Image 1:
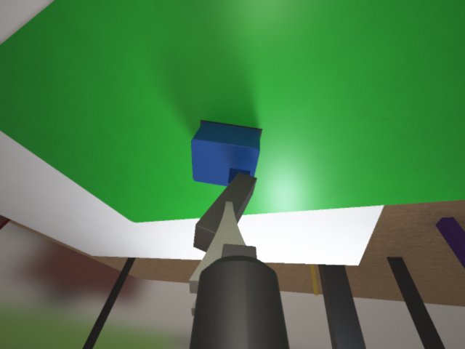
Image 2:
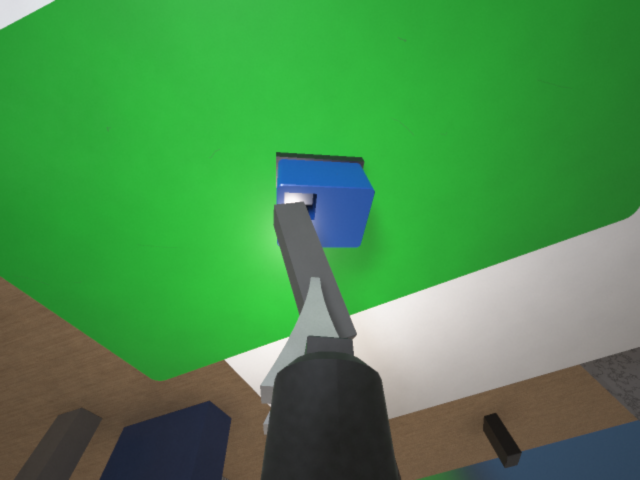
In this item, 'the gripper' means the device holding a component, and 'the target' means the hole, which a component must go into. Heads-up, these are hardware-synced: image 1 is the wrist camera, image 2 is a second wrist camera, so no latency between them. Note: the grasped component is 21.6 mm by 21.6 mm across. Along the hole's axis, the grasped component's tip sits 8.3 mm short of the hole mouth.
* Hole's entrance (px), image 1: [238, 177]
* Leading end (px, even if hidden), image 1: [246, 183]
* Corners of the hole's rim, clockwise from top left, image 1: [229, 167], [250, 171], [247, 186], [227, 183]
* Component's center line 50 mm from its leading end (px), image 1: [231, 205]
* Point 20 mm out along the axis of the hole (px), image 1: [236, 188]
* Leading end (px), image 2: [287, 212]
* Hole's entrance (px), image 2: [300, 207]
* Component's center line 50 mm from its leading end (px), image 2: [307, 270]
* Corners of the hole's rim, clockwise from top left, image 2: [284, 192], [317, 193], [314, 220], [284, 219]
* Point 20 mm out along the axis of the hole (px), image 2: [301, 222]
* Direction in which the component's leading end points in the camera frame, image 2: [-0.32, -0.78, 0.53]
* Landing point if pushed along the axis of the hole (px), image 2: [287, 206]
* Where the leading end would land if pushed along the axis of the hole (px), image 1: [246, 178]

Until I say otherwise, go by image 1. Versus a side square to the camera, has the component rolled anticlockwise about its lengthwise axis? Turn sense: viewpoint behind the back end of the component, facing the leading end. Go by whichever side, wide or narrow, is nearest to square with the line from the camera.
Yes

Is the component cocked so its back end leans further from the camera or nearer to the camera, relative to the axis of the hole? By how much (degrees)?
Nearer, 14 degrees

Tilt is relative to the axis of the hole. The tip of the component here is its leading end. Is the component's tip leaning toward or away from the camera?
It's leaning away from the camera.

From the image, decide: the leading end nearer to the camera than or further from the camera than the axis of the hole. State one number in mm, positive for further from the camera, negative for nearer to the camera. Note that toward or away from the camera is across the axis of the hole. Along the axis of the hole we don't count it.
0

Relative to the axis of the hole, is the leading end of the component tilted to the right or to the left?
Right

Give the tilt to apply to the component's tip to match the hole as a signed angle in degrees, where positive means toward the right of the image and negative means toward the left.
-14°
